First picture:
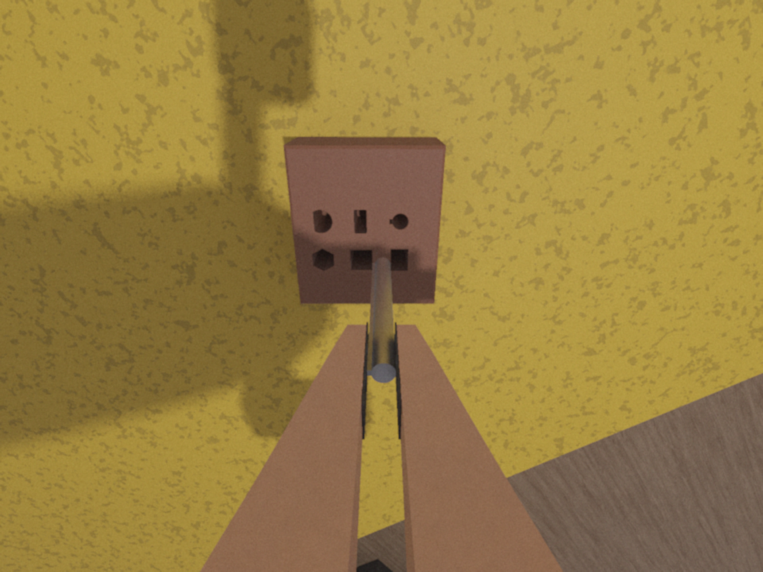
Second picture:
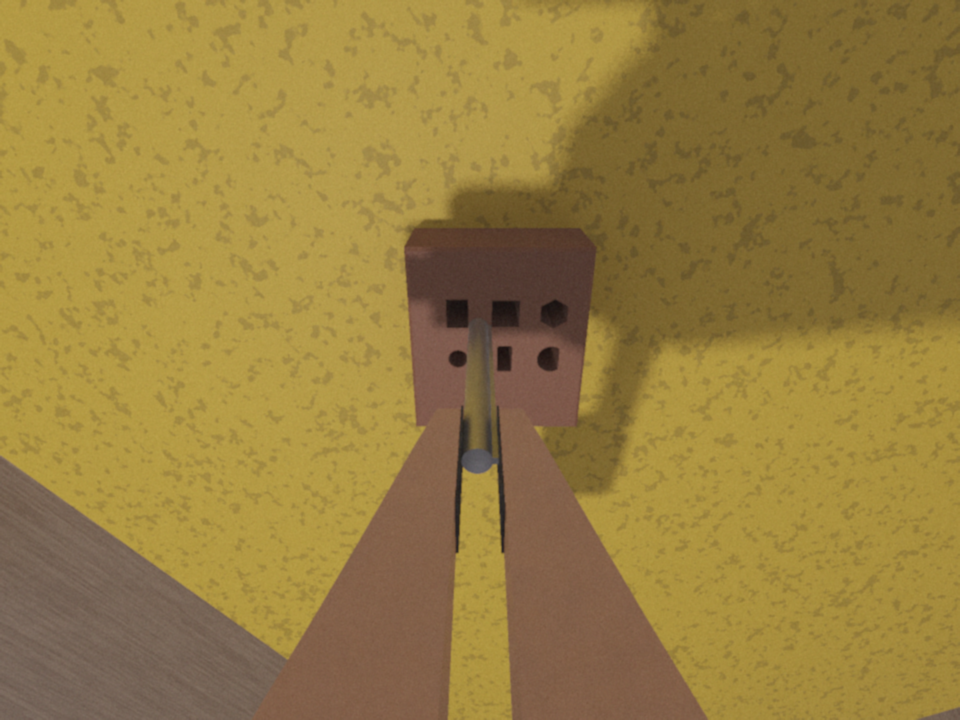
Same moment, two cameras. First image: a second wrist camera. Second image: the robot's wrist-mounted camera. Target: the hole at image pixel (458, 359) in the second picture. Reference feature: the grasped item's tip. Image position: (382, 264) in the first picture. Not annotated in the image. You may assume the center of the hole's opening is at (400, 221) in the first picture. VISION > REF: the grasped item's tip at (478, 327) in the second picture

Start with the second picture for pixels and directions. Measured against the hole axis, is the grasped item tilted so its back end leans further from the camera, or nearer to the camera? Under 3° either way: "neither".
neither
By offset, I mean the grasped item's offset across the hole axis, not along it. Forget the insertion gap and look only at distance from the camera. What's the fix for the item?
Move it away from the camera.
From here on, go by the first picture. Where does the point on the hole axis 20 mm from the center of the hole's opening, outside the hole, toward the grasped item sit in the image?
(402, 235)
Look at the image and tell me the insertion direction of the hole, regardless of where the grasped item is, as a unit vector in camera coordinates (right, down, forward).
[0.00, -0.46, 0.89]
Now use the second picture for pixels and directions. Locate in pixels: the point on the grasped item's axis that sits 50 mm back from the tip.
(477, 392)
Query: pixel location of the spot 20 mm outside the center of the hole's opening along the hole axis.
(456, 382)
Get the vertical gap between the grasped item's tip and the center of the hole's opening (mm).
9.6 mm
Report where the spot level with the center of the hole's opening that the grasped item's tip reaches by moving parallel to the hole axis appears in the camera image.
(478, 317)
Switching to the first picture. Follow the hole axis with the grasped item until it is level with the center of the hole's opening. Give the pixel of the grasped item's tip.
(382, 257)
